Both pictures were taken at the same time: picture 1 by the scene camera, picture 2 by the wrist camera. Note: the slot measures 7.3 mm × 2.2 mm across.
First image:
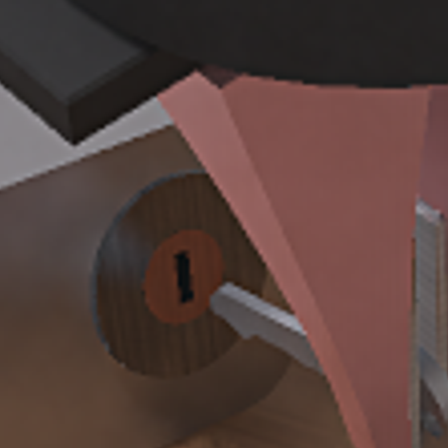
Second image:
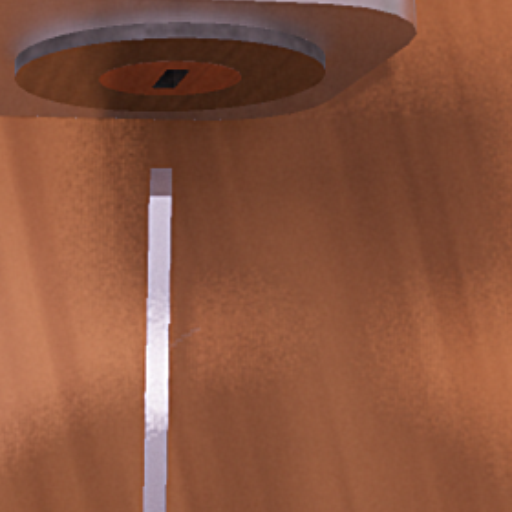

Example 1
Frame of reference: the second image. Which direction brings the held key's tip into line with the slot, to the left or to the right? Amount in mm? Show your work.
Tip at (161, 170), slot at (170, 78)
Gap along the axis ≈ 8.3 mm
Pushed straight in, it lands at (159, 80)
Its miss has a component of 10.8 px to the left
Scale that way ≈ 10.93 px/mm
Offset = 10.8 / 10.93 = 1.0 mm
=> 1.0 mm right
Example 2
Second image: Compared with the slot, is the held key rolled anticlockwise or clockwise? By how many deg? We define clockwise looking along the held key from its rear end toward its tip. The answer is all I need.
12° anticlockwise
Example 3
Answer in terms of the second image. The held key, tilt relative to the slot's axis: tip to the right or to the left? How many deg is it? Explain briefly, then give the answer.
Tip at (161, 170)
20 mm back along its center line: (157, 392)
If it were straight, that would be at (166, 392)
The difference has a component of 8.5 px to the left
At about 11.29 px/mm, that's 8.5 / 11.29 = 0.8 mm
Its rear end leans asin(0.8 / 20) = 2° that way, so its tip points to the right
=> 2° right
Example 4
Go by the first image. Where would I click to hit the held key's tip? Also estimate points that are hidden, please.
(216, 301)
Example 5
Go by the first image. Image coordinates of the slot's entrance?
(183, 277)
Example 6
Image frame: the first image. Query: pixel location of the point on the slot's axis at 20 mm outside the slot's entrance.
(276, 319)
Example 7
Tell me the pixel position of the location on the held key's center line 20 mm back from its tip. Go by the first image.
(307, 348)
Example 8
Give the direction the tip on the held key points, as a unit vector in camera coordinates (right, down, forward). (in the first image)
[-0.56, -0.34, 0.76]
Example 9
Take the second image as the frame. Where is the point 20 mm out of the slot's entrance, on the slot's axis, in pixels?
(175, 297)
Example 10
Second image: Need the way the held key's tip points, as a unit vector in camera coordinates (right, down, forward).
[0.01, -0.99, 0.15]
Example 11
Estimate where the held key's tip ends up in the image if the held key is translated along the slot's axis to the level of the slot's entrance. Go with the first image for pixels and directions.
(179, 284)
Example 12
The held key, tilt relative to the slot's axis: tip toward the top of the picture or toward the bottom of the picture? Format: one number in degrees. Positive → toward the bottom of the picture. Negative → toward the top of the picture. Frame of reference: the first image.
-2
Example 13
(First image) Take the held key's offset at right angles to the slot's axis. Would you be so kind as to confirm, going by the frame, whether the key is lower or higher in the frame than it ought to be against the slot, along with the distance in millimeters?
Lower, 1.1 mm
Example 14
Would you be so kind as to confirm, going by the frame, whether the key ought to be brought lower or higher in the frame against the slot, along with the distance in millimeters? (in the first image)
Higher, 1.1 mm
